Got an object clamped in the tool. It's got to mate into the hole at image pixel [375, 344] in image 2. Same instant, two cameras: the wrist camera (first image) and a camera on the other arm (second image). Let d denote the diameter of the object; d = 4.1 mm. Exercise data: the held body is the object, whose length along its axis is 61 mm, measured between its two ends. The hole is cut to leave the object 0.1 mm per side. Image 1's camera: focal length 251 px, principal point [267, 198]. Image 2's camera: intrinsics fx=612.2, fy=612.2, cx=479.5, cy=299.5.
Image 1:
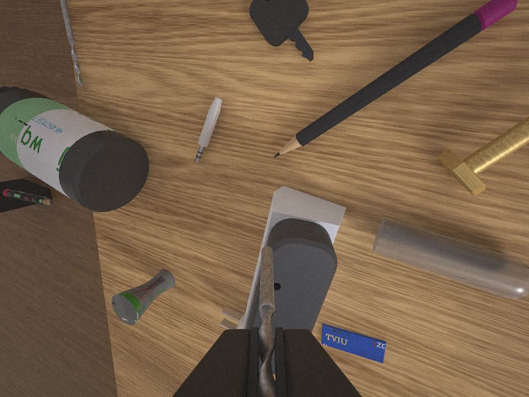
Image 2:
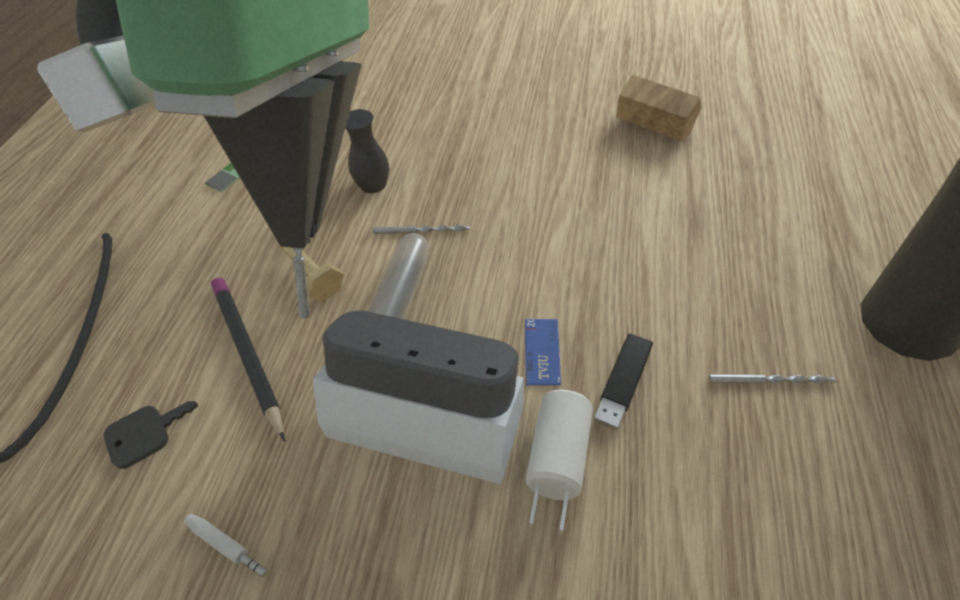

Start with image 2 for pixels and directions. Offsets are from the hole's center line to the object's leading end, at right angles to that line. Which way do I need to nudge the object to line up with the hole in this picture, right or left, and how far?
Right, 28.4 mm

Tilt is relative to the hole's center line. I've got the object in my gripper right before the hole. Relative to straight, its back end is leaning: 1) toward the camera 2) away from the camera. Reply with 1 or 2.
2
